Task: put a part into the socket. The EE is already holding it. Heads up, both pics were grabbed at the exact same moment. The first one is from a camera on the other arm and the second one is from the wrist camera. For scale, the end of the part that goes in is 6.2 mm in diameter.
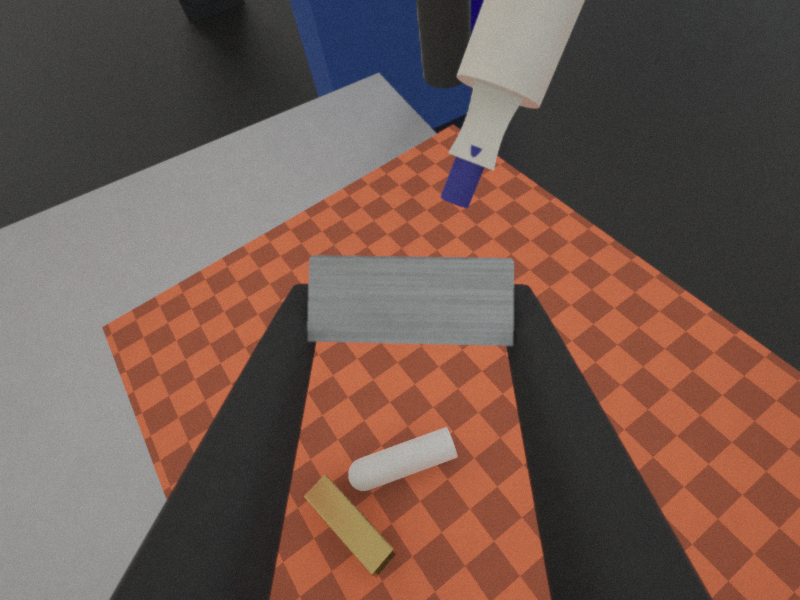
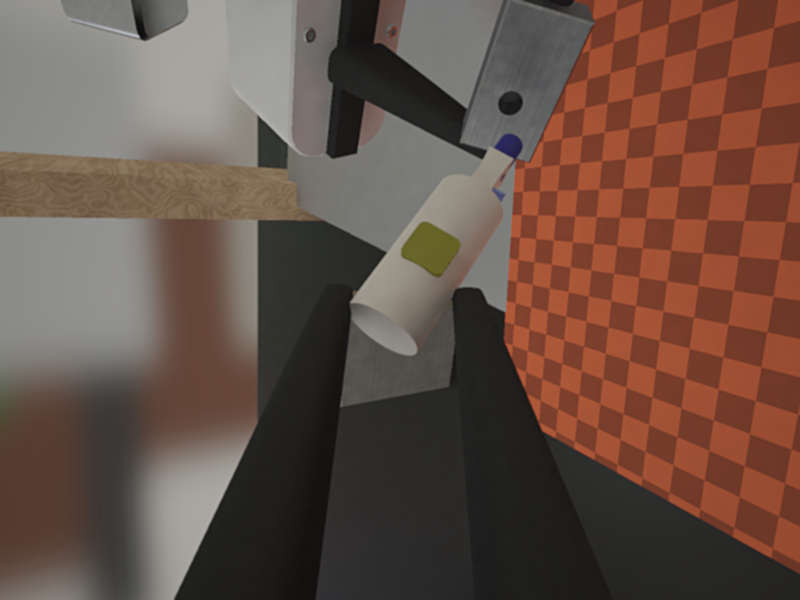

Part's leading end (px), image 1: (454, 203)
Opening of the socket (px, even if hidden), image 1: (431, 262)
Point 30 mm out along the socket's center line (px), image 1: (433, 115)
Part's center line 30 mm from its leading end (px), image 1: (513, 51)
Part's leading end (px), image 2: (511, 143)
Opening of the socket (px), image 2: (510, 103)
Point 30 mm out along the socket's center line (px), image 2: (510, 159)
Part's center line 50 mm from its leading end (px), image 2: (408, 290)
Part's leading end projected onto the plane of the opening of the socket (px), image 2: (511, 121)
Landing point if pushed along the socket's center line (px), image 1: (453, 263)
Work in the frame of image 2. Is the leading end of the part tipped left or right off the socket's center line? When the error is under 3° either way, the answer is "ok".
Right
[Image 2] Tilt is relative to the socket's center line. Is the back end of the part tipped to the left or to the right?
left
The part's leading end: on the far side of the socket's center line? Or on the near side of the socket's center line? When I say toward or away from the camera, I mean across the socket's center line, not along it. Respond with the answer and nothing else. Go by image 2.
Far side
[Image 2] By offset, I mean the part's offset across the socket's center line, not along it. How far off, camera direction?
5 mm too far from the camera.
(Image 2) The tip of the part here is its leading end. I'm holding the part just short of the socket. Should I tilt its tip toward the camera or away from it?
Away from the camera.
